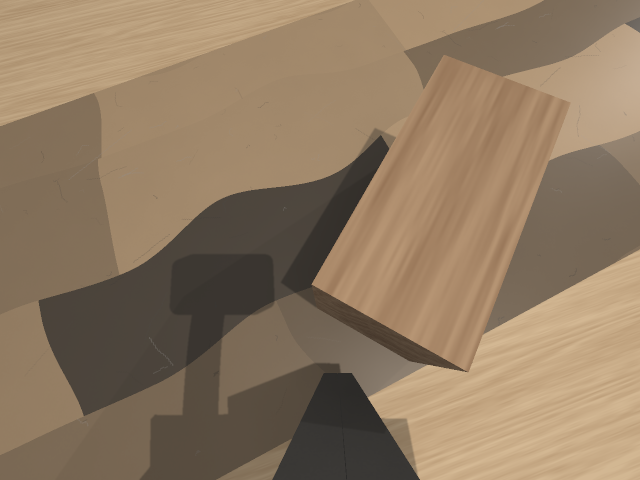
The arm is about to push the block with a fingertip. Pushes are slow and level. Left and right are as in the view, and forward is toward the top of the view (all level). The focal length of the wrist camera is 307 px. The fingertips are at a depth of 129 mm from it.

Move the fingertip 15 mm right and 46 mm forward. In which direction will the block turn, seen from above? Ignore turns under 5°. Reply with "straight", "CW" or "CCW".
CW
